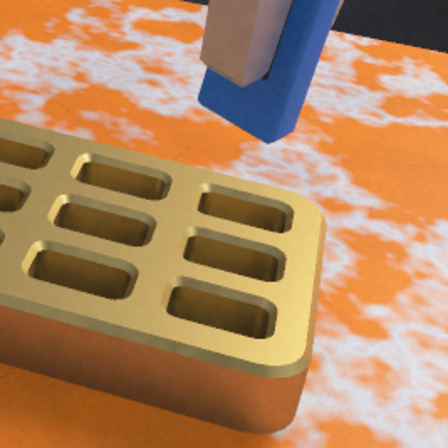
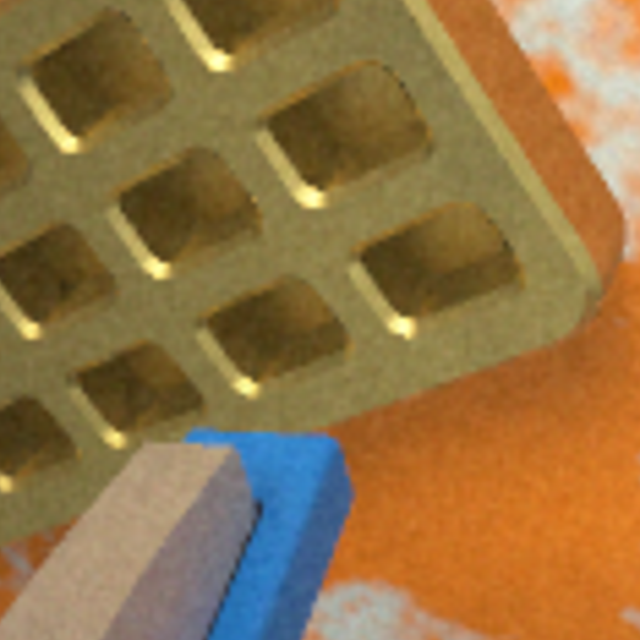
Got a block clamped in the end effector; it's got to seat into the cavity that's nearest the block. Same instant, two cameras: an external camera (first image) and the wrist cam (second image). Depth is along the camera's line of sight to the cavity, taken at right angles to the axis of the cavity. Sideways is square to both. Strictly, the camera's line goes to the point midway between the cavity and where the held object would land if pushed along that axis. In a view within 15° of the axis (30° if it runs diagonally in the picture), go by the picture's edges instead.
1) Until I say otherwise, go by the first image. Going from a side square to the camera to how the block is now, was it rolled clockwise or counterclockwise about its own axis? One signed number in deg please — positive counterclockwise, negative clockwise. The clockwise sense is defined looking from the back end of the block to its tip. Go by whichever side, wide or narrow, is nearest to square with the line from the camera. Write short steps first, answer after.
Across its tip, its midline runs from x=210, y=98 to x=278, y=138
Square to the camera, that would run from x=204, y=104 to x=284, y=131
So it's rolled about 25° clockwise
=> -25
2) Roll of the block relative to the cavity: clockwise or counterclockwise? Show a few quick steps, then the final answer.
Across its tip, its midline runs from x=210, y=98 to x=278, y=138
Matched to the cavity, that would run from x=203, y=105 to x=284, y=131
So it's rolled about 26° clockwise
=> Clockwise
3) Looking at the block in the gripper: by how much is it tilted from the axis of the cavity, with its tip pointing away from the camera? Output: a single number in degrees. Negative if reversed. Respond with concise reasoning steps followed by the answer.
Tip at x=244, y=118
10 mm back along its center line: x=261, y=66
If it were straight, that would be at x=256, y=63
The difference has a component of 1.3 px closer to the camera
At about 2.41 px/mm, that's 1.3 / 2.41 = 0.5 mm
Its back end leans asin(0.5 / 10) = 3° that way, so its tip points farther from the camera
=> 3
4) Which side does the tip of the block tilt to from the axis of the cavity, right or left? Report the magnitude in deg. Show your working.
Tip at x=244, y=118
10 mm back along its center line: x=261, y=66
If it were straight, that would be at x=256, y=63
The difference has a component of 5.0 px right
At about 6.28 px/mm, that's 5.0 / 6.28 = 0.8 mm
Its back end leans asin(0.8 / 10) = 5° that way, so its tip points left
=> 5 deg left
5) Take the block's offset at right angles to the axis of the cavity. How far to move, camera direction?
2.9 mm toward the camera.
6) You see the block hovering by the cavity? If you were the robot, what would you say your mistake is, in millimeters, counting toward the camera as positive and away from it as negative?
-2.9 mm
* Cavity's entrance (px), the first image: x=219, y=306
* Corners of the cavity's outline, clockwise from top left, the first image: x=175, y=277, x=272, y=303, x=266, y=337, x=165, y=310
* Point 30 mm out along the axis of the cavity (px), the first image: x=255, y=156
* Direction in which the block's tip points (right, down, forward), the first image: [-0.21, 0.86, 0.46]
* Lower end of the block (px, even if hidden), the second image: x=272, y=462
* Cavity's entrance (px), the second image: x=434, y=270
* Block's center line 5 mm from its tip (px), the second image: x=256, y=498
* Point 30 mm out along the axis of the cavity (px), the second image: x=334, y=444
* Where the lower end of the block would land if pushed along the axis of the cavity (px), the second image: x=397, y=259
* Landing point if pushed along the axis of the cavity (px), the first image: x=203, y=292
